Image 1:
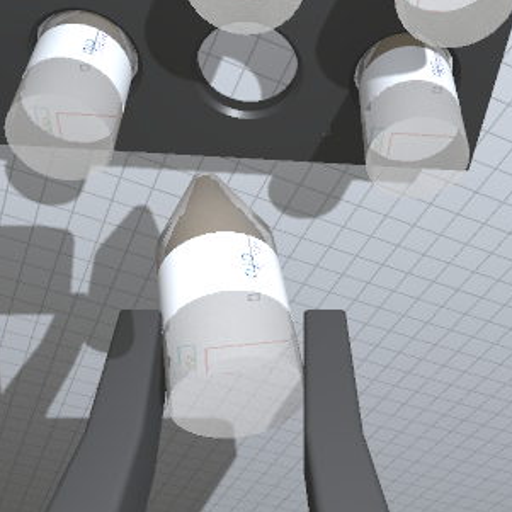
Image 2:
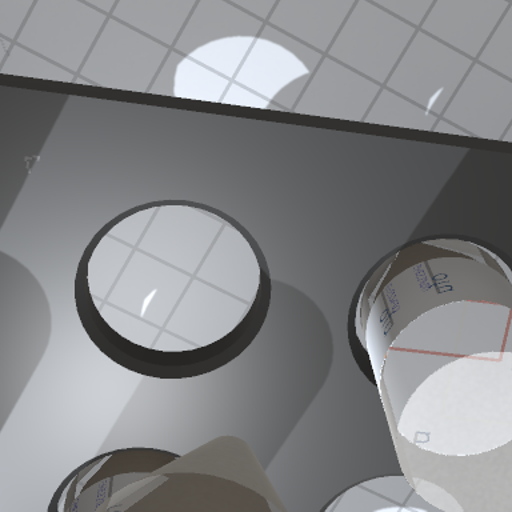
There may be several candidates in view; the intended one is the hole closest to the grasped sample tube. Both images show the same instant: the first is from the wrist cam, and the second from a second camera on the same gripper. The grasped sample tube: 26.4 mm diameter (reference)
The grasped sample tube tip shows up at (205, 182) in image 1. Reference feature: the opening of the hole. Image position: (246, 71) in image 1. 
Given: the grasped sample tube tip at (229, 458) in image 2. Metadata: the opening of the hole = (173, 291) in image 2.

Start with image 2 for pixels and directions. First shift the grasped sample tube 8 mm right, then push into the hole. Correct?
No. That move goes the wrong way. Tilt the grasped sample tube's rear end 10° right, pivoting on its leading end. Shift the grasped sample tube 8 mm left. Then guide it straight in.
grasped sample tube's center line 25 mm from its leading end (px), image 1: (216, 254)
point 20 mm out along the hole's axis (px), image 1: (243, 114)
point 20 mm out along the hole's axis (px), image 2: (170, 349)
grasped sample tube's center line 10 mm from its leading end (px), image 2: (215, 505)
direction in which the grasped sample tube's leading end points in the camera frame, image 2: [0.10, -0.27, 0.96]
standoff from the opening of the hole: 48 mm
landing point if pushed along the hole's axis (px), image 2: (222, 294)
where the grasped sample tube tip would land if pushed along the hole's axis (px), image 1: (218, 71)
